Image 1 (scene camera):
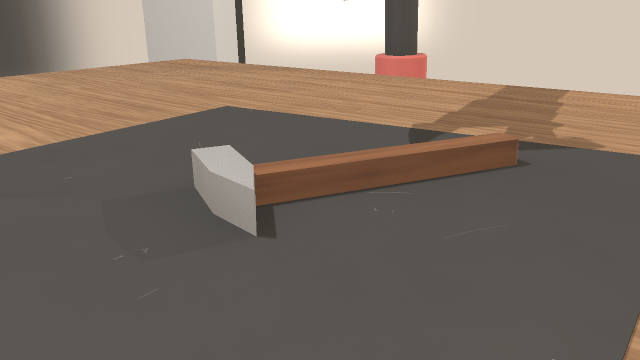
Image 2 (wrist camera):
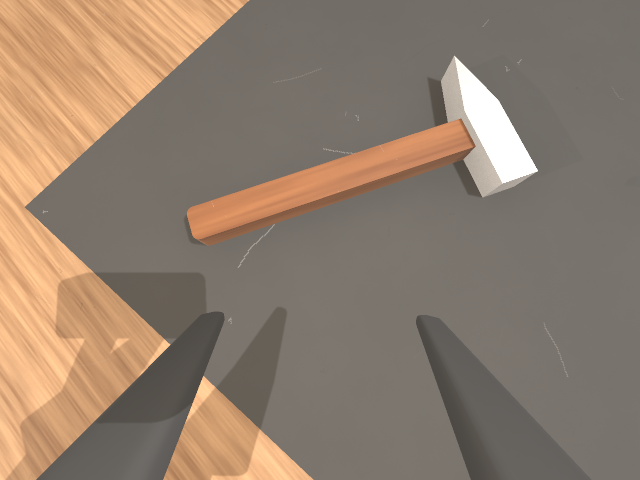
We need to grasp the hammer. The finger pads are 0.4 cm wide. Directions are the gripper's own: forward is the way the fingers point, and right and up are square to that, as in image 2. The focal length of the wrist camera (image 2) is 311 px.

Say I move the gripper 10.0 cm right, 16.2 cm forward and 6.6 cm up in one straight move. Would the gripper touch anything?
No.

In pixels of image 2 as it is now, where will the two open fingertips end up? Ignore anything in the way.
(437, 72) and (520, 73)
